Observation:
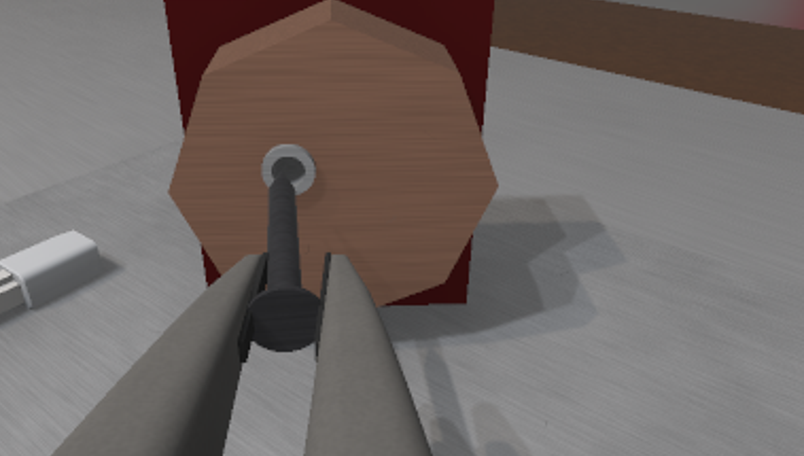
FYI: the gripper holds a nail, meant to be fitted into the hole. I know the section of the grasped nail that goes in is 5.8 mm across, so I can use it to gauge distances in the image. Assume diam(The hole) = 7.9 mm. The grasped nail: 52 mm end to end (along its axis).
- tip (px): (281, 174)
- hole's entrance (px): (288, 172)
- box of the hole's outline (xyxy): [271, 156, 305, 187]
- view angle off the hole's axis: 25°
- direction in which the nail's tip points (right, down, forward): [-0.13, -0.52, 0.84]
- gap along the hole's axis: 6.5 mm
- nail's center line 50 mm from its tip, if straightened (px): (258, 309)
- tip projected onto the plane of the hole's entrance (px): (283, 162)
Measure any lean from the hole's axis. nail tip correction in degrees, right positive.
5
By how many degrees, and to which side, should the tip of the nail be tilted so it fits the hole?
5° to the right
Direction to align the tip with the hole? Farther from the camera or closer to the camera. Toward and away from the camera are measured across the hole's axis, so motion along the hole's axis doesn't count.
farther
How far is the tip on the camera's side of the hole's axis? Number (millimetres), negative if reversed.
2.3
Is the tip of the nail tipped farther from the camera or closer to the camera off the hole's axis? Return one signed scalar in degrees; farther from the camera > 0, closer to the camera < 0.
-1
